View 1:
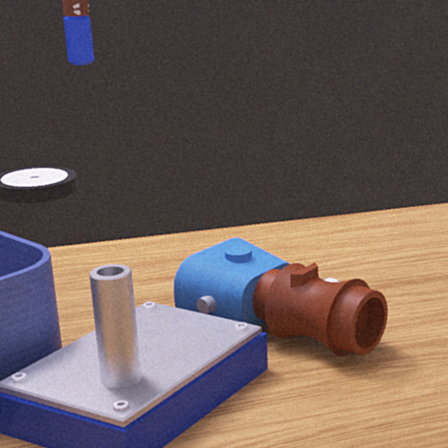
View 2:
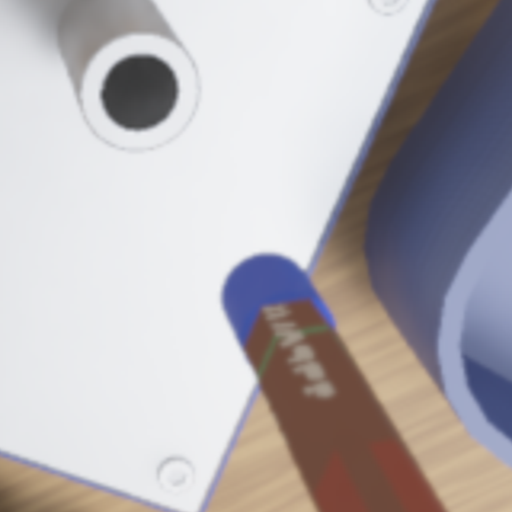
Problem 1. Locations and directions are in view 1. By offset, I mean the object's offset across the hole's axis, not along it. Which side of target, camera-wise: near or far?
Far.
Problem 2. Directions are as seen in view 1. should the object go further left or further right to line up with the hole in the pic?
further right
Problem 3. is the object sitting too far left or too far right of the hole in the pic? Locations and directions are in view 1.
too far left
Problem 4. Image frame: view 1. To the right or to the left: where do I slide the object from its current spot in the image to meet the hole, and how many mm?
To the right, 2 mm
